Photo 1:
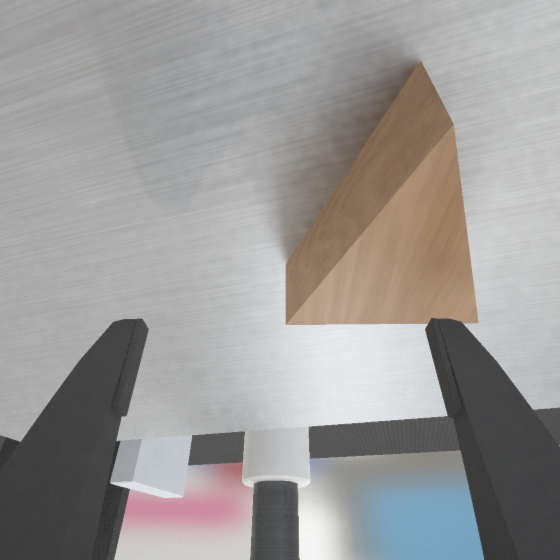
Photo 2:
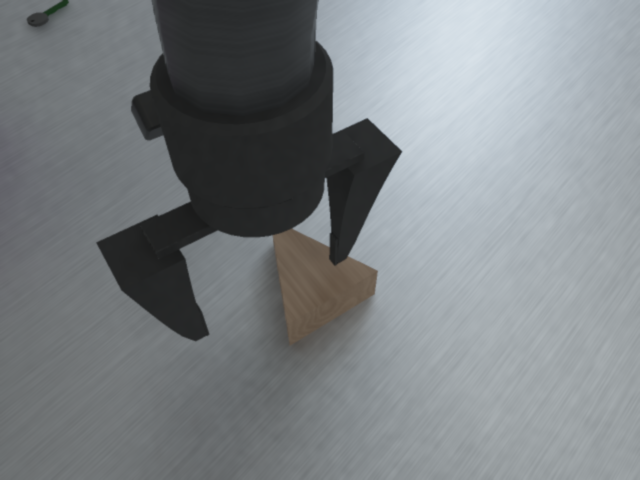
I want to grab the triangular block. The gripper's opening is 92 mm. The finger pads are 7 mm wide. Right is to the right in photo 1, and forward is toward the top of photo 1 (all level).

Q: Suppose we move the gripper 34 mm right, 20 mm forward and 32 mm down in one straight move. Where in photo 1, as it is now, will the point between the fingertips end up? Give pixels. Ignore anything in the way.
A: (388, 212)

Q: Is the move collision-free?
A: No
